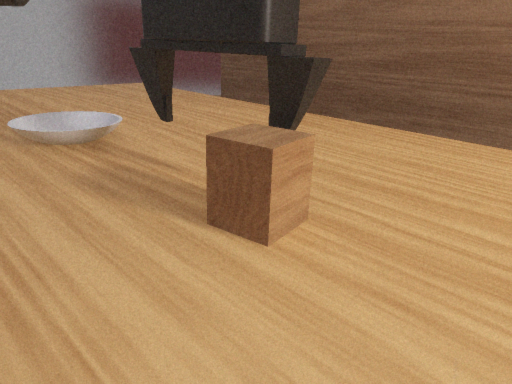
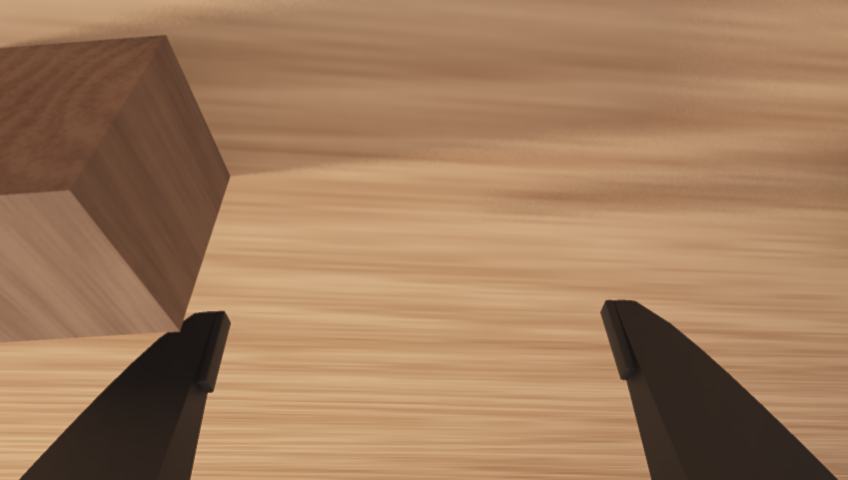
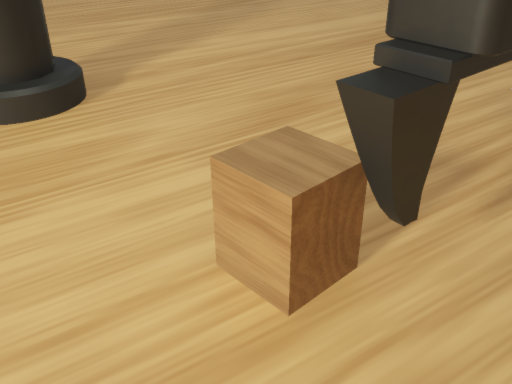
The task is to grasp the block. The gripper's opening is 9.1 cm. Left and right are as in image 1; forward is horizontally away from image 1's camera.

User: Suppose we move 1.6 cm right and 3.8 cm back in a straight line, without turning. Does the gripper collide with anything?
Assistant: Yes.
